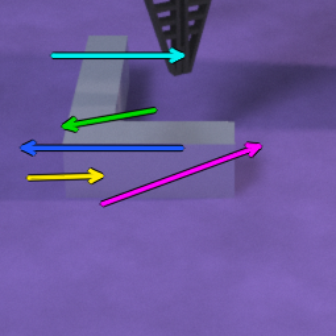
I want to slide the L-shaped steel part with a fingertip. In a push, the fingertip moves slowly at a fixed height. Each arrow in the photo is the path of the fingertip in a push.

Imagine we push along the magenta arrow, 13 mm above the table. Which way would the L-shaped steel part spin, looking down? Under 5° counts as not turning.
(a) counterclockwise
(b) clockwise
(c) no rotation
a

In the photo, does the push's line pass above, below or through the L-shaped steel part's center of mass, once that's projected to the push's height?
Below it

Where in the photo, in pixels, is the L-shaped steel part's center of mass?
(121, 125)

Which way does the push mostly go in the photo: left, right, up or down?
right

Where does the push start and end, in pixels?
From (102, 203) to (258, 146)
